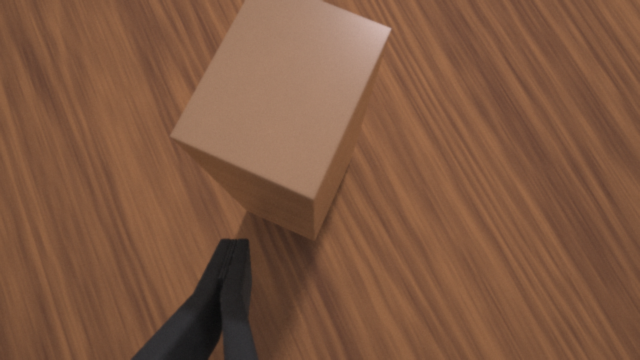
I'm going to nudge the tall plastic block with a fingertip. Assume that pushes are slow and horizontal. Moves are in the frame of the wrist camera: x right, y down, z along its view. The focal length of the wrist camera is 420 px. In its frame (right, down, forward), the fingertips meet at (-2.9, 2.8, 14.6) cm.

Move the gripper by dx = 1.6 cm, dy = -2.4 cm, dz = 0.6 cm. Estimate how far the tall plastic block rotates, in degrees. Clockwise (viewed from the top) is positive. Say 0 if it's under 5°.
0
